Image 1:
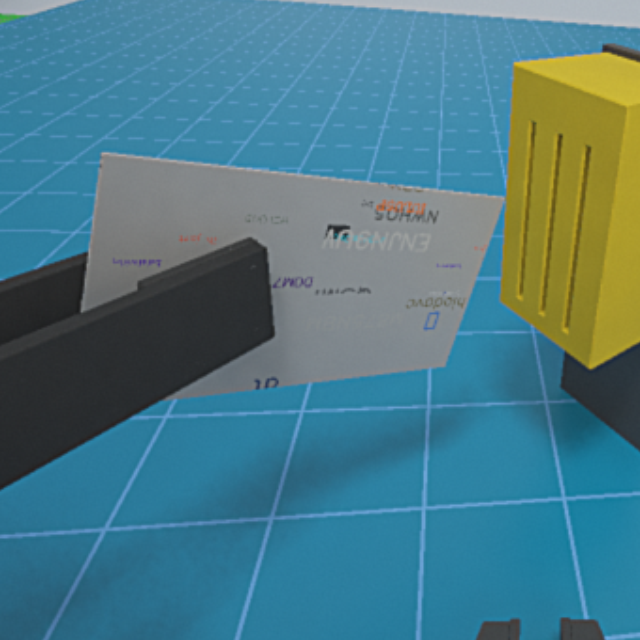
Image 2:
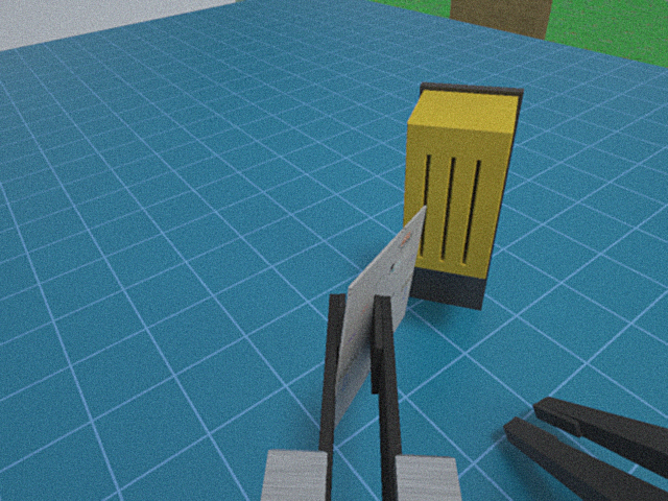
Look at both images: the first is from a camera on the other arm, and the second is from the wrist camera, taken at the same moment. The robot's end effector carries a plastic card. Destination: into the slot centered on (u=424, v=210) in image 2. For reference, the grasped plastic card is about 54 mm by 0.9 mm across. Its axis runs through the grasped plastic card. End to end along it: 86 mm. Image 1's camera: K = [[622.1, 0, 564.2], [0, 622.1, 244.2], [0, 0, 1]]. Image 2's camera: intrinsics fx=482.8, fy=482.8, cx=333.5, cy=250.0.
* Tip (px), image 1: [473, 285]
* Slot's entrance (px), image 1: [525, 216]
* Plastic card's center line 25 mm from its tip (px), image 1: [391, 287]
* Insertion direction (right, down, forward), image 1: [0.72, -0.27, 0.64]
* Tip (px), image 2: [414, 263]
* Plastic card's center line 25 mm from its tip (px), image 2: [398, 285]
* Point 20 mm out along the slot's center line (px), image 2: [415, 236]
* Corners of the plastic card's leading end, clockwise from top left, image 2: [423, 208], [426, 209], [405, 312], [403, 311]
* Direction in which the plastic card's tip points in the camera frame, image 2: [0.40, -0.34, 0.85]
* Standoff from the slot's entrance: 17 mm
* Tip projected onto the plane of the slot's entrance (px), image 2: [421, 239]
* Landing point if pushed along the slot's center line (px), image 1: [521, 267]
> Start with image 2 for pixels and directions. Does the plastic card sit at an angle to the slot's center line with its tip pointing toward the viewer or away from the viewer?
Away
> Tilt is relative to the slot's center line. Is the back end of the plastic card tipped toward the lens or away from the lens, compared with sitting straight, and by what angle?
Toward the lens, 16°
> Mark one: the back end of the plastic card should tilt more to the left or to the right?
right
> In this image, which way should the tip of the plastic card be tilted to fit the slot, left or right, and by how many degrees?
Left, 8 degrees
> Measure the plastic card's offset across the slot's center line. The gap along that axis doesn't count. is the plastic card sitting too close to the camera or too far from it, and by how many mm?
too far from the camera, 16 mm
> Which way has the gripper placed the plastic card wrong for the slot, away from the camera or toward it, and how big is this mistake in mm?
Away from the camera, 16 mm.
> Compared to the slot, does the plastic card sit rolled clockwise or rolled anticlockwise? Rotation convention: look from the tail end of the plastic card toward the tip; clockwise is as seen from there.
Clockwise
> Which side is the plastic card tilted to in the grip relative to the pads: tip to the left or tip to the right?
Right
